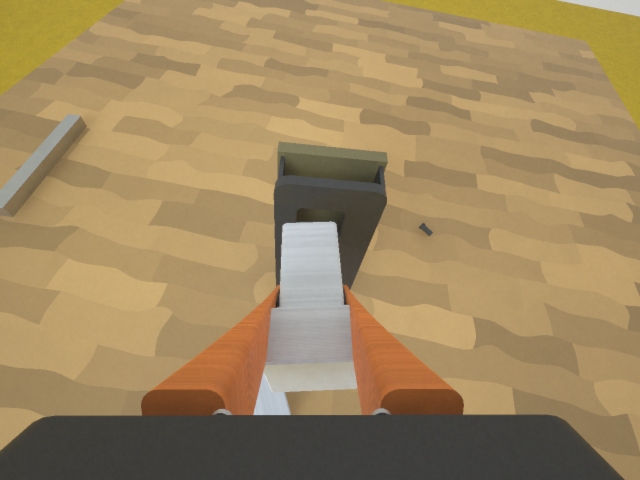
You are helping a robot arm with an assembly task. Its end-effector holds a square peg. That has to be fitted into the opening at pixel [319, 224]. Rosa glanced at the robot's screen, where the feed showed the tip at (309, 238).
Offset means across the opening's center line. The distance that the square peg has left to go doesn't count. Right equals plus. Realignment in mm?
5.9 mm
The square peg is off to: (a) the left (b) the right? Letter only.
a
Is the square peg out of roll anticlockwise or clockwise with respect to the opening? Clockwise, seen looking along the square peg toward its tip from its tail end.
Anticlockwise
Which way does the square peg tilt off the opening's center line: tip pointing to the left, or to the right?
Left
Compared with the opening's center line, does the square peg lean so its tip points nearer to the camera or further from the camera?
Further
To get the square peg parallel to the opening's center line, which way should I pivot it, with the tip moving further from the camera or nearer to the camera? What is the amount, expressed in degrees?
Nearer, 5°
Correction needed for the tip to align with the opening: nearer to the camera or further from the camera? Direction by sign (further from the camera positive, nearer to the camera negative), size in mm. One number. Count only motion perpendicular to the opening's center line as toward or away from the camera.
27.8
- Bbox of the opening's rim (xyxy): [295, 208, 345, 239]
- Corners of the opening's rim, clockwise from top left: (297, 208), (345, 212), (338, 239), (295, 235)
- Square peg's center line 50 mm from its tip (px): (312, 311)
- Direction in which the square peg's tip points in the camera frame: [-0.04, -0.78, 0.63]
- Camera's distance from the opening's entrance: 24.3 cm
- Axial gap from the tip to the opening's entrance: 31.3 mm
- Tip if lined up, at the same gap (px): (317, 261)
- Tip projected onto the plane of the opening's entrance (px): (312, 200)
